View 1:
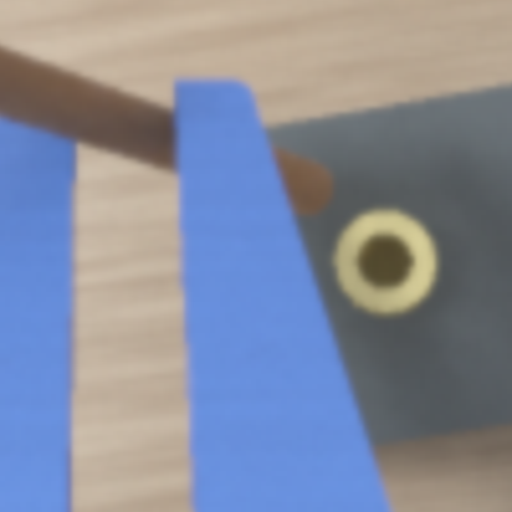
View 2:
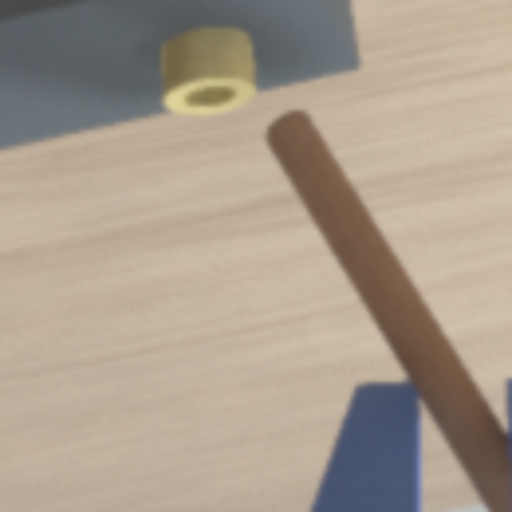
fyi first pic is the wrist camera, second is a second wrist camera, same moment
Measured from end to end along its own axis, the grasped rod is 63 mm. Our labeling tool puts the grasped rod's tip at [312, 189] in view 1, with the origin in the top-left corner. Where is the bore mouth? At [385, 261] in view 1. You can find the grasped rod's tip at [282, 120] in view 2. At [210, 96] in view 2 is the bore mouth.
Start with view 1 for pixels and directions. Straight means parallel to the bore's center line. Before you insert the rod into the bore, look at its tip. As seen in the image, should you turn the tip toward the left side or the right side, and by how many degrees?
The left side, 25 degrees

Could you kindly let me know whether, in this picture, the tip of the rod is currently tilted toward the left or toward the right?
The tip is tilted toward the right.

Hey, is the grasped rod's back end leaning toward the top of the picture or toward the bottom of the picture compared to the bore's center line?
Up

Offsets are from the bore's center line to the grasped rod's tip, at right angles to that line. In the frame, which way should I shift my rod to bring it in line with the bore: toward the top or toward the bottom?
bottom

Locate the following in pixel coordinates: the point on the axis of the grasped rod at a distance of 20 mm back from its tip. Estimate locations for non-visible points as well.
[204, 152]

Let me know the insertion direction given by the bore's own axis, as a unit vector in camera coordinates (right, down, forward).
[0.13, 0.28, 0.95]

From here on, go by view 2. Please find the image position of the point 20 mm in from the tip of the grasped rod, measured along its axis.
[389, 294]

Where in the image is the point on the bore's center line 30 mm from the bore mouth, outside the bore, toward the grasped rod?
[238, 429]

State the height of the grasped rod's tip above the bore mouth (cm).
0.12

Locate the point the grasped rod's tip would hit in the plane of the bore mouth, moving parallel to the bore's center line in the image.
[281, 109]

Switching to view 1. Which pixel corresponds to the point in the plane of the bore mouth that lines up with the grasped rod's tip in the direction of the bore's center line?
[312, 191]

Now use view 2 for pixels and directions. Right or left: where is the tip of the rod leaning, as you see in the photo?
left

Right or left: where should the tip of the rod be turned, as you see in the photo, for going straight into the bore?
right
